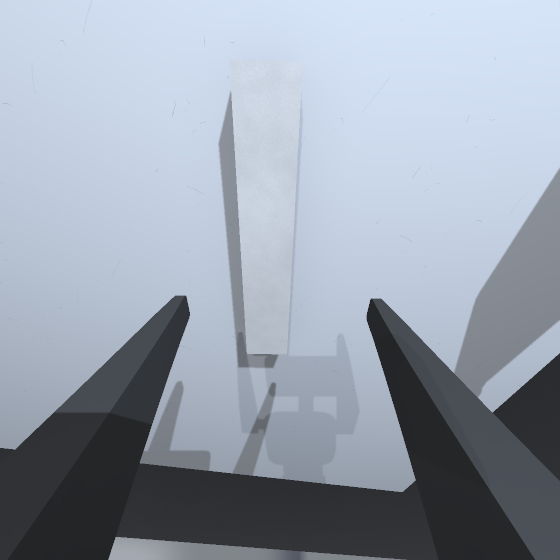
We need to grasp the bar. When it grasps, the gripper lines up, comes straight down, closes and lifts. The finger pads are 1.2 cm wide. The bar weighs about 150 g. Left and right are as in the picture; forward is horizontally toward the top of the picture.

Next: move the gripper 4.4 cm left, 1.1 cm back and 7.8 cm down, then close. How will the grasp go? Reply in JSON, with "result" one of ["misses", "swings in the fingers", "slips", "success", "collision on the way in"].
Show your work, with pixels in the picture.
Open fingertips: [160, 248] and [275, 250]
Their height above the table: 1.2 cm
Way in: a finger hits the bar at [274, 251].
Answer: {"result": "collision on the way in"}
